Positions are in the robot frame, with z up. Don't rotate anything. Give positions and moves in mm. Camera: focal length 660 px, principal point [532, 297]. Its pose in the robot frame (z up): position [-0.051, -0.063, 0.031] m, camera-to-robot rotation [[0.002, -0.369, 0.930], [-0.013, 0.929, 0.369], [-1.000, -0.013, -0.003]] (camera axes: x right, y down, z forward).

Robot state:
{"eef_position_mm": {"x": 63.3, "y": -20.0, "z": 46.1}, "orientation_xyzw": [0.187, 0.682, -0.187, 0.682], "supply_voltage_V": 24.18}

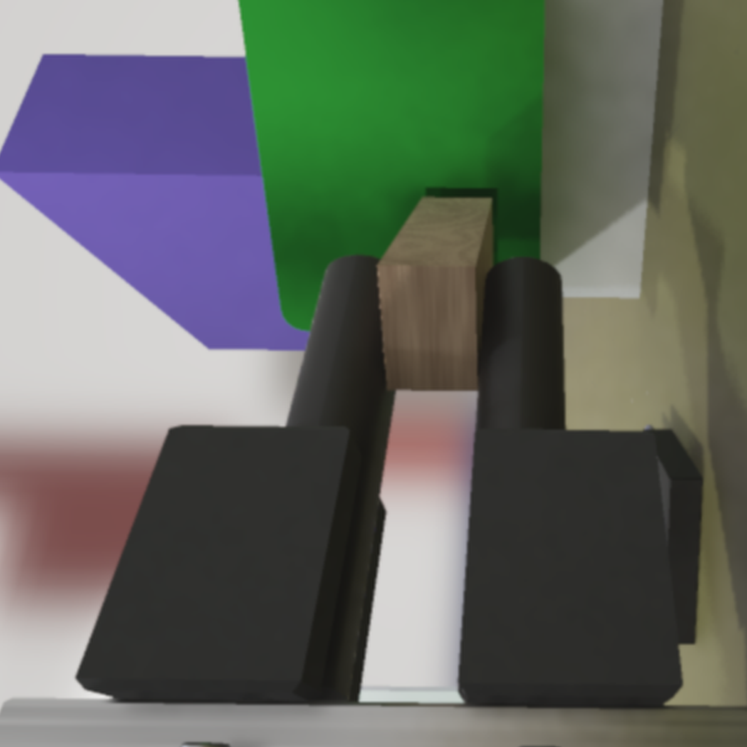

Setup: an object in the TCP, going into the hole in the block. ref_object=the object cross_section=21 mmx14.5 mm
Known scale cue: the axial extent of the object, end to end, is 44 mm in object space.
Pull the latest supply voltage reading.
24.18 V
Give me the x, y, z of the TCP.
{"x": 63.3, "y": -20.0, "z": 46.1}
